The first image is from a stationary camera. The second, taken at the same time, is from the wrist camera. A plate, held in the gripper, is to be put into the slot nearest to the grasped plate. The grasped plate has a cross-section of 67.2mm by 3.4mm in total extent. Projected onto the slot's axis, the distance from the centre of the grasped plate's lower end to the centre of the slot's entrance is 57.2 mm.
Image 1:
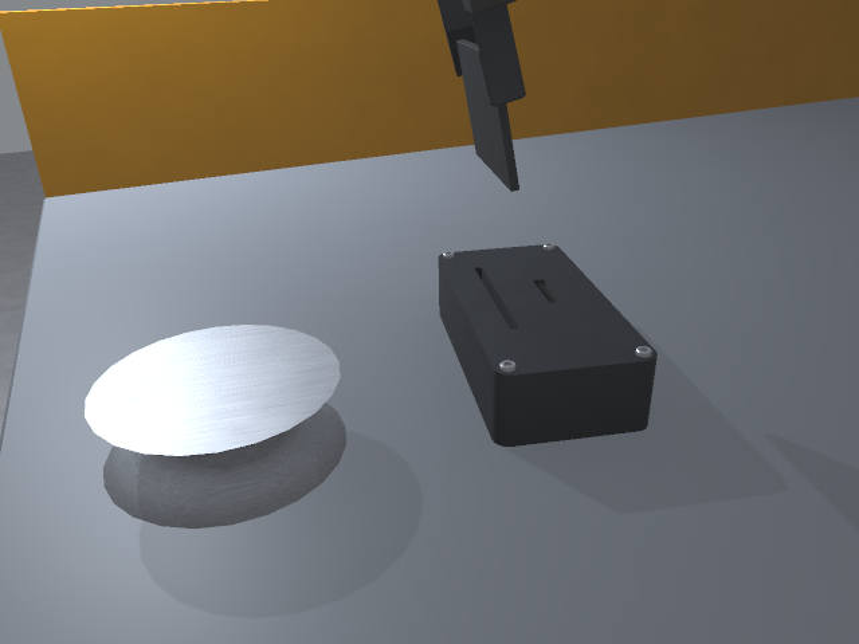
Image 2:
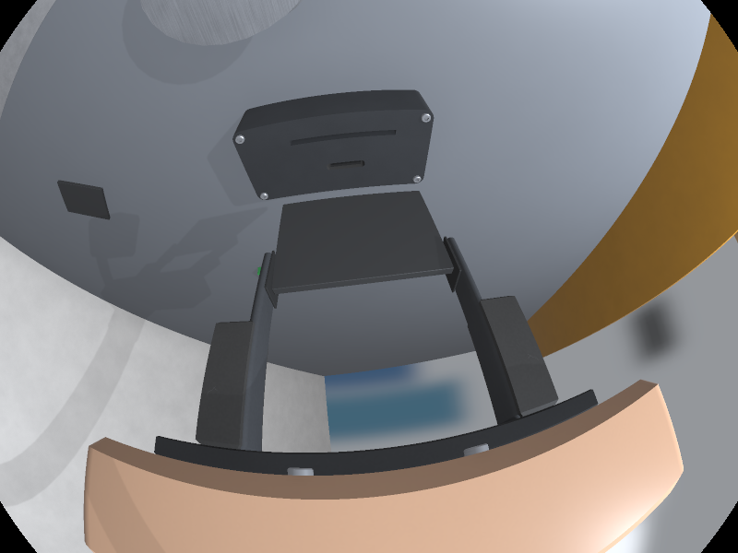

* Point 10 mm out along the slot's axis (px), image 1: (495, 275)
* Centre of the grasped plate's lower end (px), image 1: (495, 170)
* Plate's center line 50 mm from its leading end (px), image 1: (475, 47)
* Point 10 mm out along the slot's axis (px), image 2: (343, 144)
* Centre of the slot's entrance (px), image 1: (494, 295)
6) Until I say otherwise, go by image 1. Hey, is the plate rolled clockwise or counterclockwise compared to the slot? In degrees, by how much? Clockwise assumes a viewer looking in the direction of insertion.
Clockwise, 1°
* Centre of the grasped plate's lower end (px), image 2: (351, 198)
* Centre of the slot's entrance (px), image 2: (342, 136)
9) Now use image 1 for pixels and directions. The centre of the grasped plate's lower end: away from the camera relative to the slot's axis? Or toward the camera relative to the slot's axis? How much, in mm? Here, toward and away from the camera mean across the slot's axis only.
Away, 2 mm
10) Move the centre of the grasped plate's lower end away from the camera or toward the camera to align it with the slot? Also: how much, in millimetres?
Toward, 2 mm
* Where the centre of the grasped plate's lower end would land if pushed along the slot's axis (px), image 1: (493, 293)
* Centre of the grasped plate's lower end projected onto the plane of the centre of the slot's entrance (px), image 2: (345, 135)
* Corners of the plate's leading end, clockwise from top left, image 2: (283, 204), (419, 190), (418, 195), (284, 209)
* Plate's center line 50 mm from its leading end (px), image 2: (364, 280)
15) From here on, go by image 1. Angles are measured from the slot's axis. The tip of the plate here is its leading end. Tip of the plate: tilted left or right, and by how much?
Right by 10°
